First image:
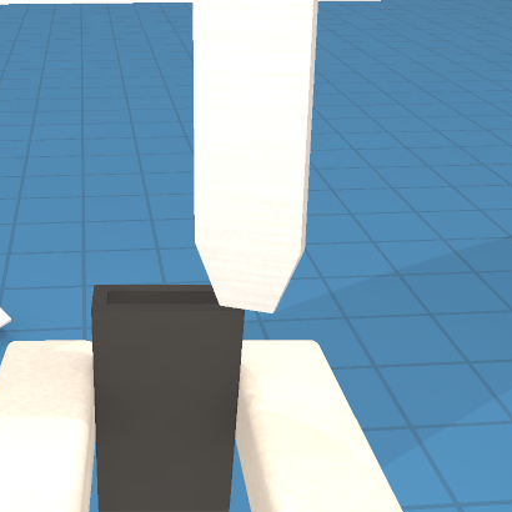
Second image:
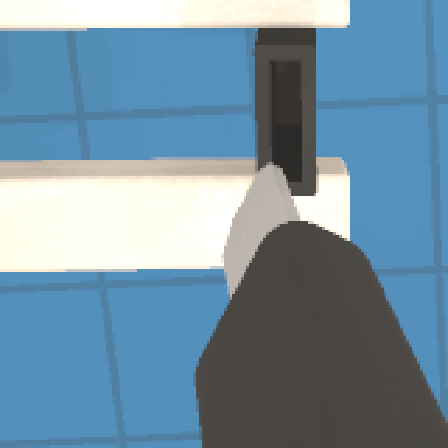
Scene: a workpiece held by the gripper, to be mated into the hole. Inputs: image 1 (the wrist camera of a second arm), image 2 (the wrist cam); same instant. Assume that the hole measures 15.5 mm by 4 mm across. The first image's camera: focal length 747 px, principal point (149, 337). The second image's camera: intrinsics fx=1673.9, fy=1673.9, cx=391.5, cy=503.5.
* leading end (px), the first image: (247, 308)
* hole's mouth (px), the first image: (167, 297)
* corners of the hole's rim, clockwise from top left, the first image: (107, 290), (225, 290), (228, 304), (106, 304)
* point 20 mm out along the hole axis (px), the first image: (170, 143)
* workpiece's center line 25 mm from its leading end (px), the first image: (251, 96)
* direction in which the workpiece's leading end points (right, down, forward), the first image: [0.03, 0.92, 0.40]
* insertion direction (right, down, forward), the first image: [-0.01, 0.87, 0.49]
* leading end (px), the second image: (247, 197)
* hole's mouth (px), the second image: (286, 122)
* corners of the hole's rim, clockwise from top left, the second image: (269, 60), (301, 60), (302, 181), (271, 181)
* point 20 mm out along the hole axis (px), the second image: (283, 161)
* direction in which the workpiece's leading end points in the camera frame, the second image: [-0.14, -0.40, 0.90]
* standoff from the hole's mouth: 1.0 mm
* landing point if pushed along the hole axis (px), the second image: (247, 195)
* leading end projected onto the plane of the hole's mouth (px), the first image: (246, 315)

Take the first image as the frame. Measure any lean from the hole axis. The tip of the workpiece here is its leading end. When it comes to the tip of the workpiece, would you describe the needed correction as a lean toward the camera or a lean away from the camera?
Away

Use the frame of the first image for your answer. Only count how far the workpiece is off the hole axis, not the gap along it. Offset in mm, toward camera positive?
4.1 mm

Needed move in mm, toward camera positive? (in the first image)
-4.1 mm

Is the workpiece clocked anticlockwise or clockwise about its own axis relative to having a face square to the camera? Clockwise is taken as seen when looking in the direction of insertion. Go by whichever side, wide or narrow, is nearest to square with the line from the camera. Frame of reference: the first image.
clockwise

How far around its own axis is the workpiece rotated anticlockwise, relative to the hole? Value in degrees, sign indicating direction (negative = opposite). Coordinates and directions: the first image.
-28

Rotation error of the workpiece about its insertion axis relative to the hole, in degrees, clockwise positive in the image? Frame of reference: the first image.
+28

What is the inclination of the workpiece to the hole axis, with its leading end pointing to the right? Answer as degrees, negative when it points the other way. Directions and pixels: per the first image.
3

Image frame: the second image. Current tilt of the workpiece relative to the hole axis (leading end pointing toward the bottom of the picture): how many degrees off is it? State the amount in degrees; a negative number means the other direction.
2
